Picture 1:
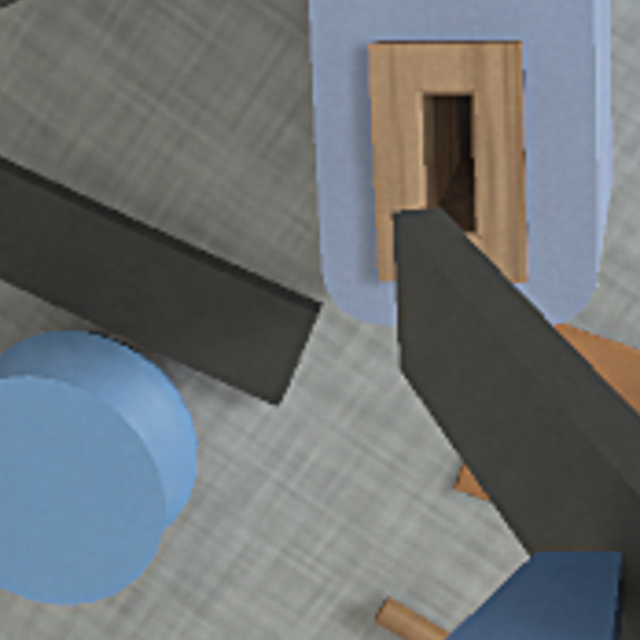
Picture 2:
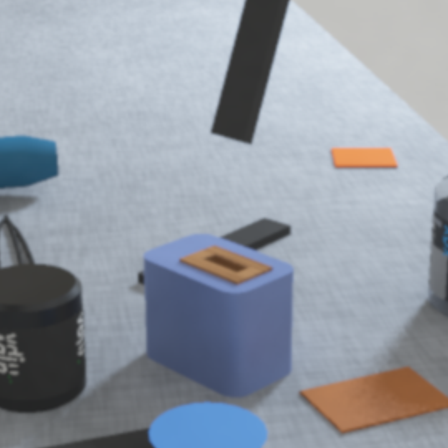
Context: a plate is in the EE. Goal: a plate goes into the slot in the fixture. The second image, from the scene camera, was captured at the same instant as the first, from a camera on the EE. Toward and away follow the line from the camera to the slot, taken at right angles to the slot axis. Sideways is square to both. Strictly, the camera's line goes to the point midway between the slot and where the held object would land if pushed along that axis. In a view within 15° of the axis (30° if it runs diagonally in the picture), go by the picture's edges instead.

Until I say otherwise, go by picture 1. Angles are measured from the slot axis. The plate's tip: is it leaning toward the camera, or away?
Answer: away
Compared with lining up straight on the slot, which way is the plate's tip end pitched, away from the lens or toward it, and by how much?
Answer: Away from the lens, 9.4°
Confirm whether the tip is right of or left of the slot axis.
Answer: Right
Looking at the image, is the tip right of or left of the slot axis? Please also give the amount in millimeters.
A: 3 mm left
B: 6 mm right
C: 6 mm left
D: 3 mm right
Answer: D
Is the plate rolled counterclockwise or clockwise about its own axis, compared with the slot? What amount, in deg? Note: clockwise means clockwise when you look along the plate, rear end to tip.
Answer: 0.0°
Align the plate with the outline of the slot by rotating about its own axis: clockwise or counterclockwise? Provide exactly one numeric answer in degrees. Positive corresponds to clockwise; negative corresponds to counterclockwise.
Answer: 0.0
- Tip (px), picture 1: (418, 288)
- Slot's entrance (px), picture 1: (448, 165)
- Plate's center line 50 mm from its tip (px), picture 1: (572, 479)
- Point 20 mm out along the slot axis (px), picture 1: (427, 210)
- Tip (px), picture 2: (230, 139)
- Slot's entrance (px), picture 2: (225, 262)
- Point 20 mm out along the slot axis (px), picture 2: (225, 213)
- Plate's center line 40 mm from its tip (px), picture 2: (259, 30)
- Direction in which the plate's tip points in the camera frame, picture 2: [-0.25, 0.96, 0.12]
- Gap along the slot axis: 48 mm
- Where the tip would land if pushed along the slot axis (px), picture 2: (231, 260)
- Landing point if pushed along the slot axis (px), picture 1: (471, 165)
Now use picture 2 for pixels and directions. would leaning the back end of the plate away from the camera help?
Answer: no
